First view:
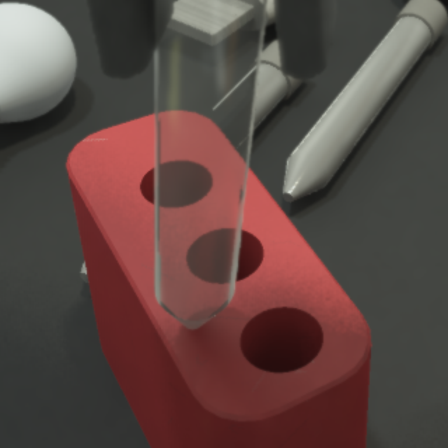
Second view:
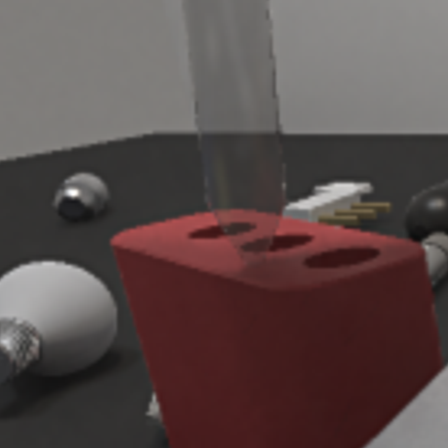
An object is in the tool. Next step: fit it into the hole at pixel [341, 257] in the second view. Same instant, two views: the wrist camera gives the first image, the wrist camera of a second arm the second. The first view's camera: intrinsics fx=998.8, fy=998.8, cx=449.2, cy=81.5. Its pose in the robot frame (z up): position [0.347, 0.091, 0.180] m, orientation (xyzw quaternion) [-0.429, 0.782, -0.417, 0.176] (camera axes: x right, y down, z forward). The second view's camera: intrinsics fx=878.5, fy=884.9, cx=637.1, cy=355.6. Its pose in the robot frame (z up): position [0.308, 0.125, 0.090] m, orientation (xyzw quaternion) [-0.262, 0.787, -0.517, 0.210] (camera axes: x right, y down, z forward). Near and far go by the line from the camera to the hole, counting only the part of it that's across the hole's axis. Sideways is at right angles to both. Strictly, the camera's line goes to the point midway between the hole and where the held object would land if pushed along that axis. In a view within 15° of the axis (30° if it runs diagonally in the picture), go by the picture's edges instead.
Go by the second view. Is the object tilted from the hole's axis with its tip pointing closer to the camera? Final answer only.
no
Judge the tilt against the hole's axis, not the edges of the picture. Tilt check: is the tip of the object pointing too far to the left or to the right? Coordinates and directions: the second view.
left
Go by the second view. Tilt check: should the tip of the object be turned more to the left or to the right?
right
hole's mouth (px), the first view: (282, 338)
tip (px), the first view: (193, 321)
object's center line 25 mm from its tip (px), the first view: (198, 231)
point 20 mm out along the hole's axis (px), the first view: (279, 249)
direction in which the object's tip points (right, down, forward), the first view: [-0.21, 0.67, 0.71]
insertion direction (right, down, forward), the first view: [-0.08, 0.80, 0.59]
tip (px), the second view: (253, 262)
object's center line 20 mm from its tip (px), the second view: (241, 146)
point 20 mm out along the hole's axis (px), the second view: (318, 138)
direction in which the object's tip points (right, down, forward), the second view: [-0.11, 0.86, 0.49]
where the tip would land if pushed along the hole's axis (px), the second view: (254, 265)
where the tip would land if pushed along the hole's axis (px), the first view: (193, 322)
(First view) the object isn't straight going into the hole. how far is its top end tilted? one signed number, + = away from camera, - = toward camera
-11°
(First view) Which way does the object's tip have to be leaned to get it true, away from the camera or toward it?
Toward
